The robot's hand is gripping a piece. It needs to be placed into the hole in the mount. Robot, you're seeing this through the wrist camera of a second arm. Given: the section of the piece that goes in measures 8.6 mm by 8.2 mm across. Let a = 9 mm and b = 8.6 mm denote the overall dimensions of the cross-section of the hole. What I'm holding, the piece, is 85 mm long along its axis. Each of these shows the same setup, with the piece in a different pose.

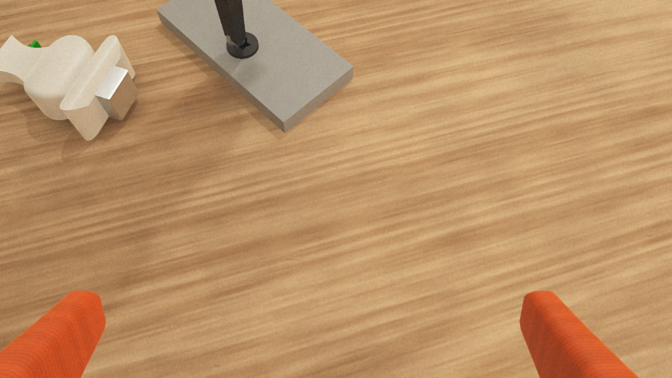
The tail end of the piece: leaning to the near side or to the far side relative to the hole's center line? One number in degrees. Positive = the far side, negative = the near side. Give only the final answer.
0
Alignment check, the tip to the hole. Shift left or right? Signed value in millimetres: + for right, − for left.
+3
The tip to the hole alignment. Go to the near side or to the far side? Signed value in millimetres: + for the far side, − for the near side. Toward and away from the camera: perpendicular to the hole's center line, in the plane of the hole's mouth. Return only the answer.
+2
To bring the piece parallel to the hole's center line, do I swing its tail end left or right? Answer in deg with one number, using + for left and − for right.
0
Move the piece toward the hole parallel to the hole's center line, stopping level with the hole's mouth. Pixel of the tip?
(237, 47)
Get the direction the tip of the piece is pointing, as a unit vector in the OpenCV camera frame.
[-0.03, 0.44, 0.90]
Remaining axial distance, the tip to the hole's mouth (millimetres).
2 mm

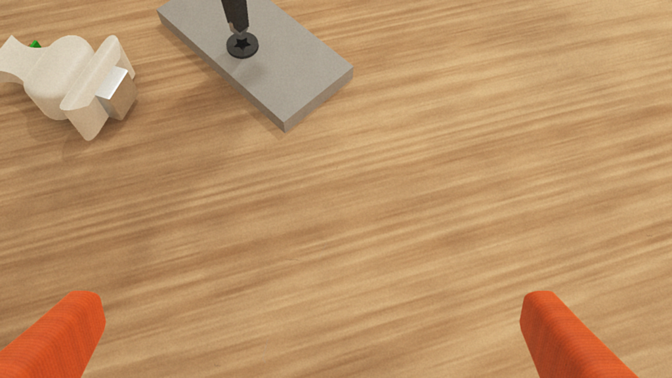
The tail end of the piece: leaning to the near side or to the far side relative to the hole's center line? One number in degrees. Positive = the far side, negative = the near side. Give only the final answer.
0
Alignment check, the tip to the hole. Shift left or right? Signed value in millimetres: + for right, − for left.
0
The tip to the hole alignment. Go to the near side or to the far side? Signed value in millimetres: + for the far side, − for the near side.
0
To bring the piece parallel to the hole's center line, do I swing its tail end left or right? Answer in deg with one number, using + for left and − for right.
0
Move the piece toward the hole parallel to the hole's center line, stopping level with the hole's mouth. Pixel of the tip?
(242, 43)
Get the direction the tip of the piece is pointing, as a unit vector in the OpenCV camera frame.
[-0.02, 0.44, 0.90]
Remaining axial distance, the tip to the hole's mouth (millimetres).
8 mm

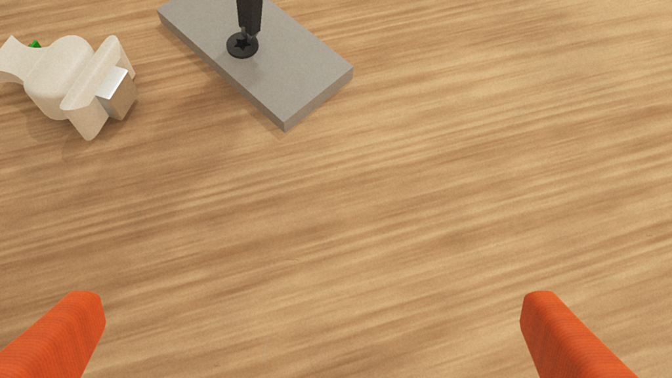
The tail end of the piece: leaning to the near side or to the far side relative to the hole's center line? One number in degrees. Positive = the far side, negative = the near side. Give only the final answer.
+2
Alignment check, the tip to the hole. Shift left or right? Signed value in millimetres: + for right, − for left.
-4
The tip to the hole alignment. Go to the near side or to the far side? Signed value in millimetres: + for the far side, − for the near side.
-3
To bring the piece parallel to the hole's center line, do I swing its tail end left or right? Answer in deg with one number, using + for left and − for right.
+7
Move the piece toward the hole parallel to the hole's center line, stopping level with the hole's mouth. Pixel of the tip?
(250, 38)
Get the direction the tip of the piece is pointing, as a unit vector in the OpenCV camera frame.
[-0.14, 0.48, 0.87]
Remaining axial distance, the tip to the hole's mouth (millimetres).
2 mm

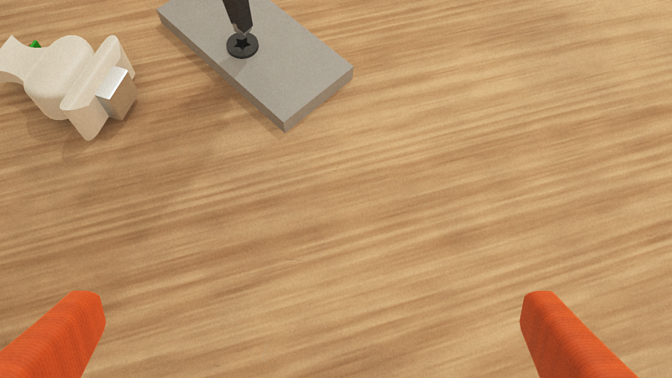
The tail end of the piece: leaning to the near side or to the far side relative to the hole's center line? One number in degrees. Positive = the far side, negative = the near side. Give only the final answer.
-3
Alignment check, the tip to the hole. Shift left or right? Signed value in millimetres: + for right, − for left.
-2
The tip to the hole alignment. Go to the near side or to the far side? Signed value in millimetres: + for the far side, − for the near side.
+2
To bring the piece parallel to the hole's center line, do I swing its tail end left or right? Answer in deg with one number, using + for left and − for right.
-3
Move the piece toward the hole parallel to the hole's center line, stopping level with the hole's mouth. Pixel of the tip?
(247, 46)
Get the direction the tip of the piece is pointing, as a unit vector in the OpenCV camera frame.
[0.02, 0.38, 0.93]
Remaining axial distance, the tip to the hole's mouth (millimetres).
11 mm
